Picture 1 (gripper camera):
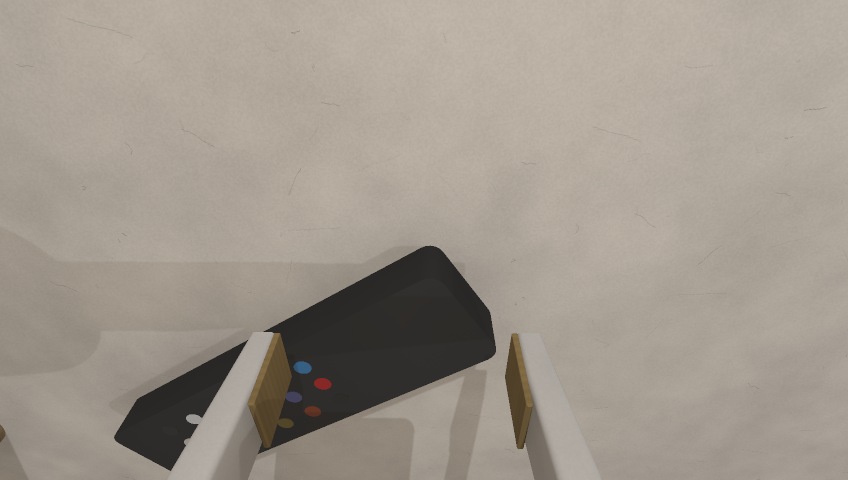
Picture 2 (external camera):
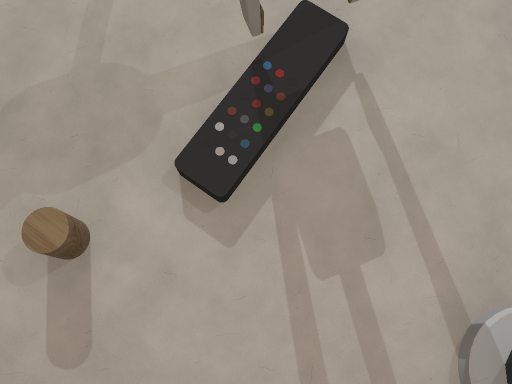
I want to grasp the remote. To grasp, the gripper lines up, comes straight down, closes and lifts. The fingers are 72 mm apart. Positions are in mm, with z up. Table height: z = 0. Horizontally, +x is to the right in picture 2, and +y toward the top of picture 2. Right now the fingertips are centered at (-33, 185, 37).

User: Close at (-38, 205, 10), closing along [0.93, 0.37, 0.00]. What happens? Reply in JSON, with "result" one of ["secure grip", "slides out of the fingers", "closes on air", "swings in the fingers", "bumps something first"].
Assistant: {"result": "slides out of the fingers"}
